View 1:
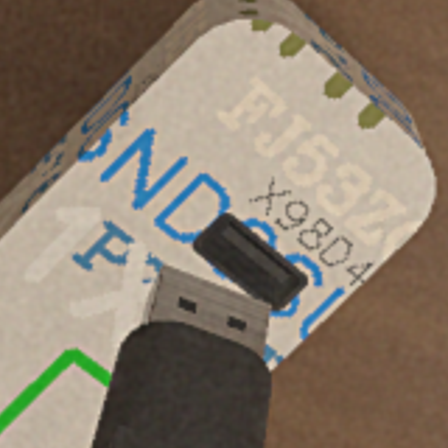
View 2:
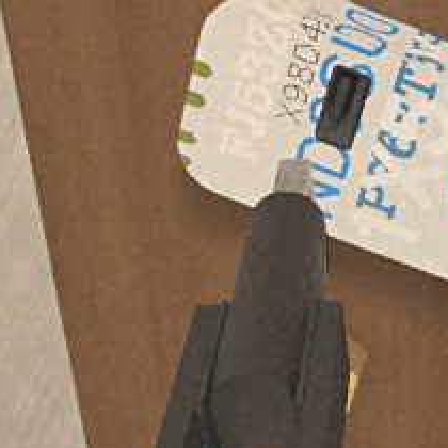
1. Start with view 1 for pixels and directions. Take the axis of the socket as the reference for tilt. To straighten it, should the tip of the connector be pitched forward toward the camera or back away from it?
The tip should be pitched back away from the camera.
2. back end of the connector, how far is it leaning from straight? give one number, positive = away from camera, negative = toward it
+7°
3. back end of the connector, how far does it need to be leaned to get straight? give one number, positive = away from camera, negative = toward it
-7°
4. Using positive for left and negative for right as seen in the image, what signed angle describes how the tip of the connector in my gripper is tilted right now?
-8°
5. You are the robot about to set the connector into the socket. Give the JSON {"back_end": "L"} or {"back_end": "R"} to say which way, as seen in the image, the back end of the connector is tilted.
{"back_end": "L"}
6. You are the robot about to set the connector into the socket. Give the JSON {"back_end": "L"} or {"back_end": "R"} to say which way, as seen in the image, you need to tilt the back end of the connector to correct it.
{"back_end": "R"}
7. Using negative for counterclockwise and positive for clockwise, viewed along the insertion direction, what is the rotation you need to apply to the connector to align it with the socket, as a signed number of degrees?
+20°
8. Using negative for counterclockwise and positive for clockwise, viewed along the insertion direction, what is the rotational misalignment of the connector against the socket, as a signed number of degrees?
-20°
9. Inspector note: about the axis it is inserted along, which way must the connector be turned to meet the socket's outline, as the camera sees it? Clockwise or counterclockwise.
clockwise
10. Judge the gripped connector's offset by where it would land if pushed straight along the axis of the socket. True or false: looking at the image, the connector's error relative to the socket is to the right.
False
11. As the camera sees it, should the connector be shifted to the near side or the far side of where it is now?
the far side
